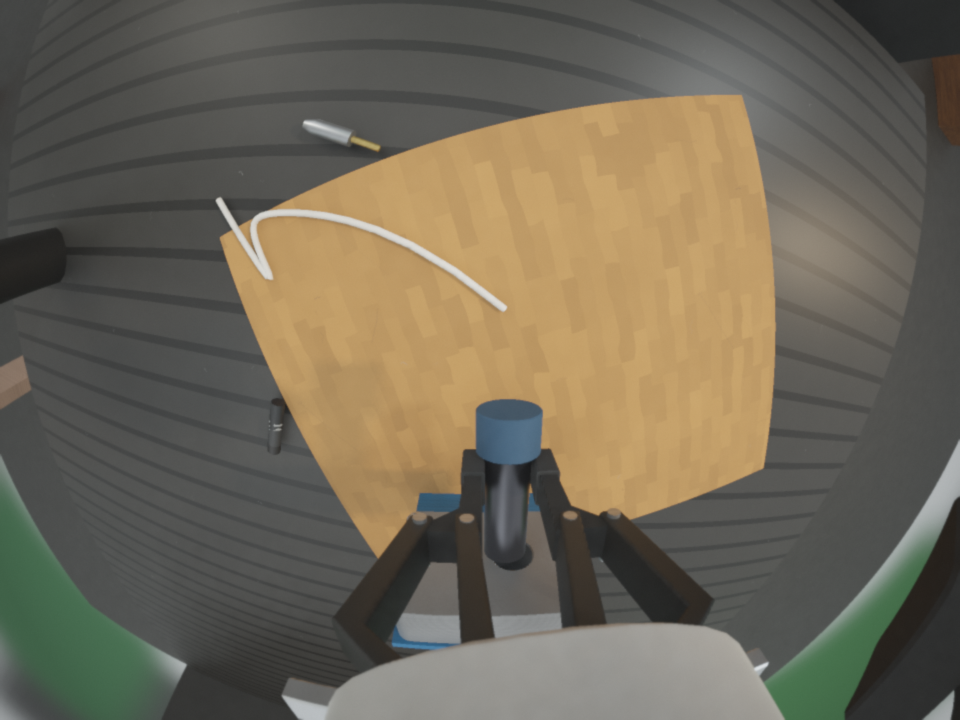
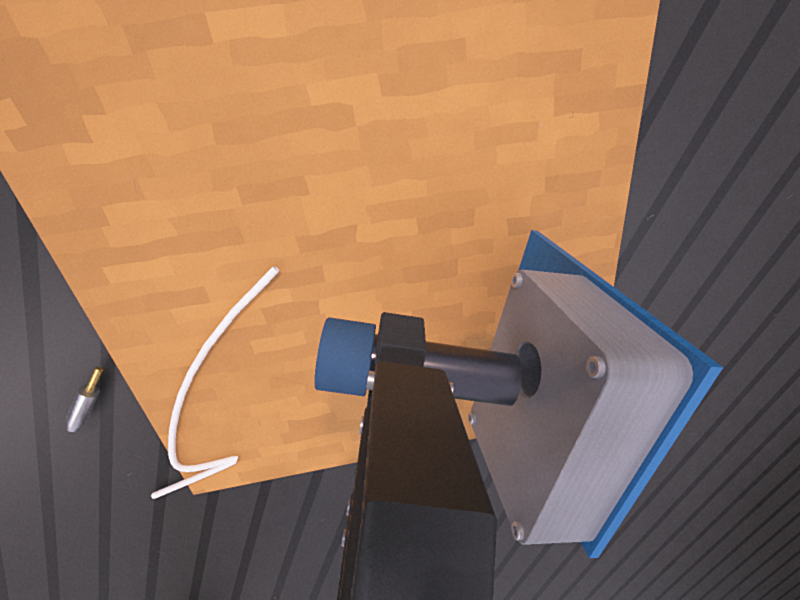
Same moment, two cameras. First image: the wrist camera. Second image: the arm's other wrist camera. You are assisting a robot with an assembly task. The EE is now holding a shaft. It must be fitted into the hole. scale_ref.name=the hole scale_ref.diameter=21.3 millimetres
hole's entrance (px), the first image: (512, 554)
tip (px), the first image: (504, 549)
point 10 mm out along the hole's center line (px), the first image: (513, 541)
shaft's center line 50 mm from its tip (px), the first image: (507, 464)
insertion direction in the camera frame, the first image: [0.00, 0.93, 0.36]
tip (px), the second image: (511, 379)
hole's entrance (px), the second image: (526, 369)
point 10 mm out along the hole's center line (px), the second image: (503, 368)
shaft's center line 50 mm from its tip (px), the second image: (389, 362)
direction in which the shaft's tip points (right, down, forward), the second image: [0.99, 0.15, 0.06]
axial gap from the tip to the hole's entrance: 5.6 mm
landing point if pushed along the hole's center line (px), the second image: (524, 380)
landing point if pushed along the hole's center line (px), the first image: (504, 556)
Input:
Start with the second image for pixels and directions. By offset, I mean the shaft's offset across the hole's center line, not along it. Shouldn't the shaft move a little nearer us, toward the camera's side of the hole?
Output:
Yes
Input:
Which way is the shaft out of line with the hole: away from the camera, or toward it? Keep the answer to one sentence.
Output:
It is out of line away from the camera.
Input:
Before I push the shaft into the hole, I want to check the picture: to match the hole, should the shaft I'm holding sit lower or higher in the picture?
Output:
higher
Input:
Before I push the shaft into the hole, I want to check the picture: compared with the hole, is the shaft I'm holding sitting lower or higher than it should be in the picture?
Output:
lower
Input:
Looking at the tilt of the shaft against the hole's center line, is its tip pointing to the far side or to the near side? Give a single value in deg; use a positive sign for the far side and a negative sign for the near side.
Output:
-7.1
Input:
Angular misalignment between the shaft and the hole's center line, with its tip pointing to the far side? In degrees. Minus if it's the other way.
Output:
-7.1
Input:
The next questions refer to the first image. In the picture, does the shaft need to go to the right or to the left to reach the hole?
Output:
It needs to go to the right.
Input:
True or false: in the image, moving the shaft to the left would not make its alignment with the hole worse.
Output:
False
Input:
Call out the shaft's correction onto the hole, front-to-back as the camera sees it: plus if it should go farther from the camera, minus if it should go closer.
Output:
+2.0 mm
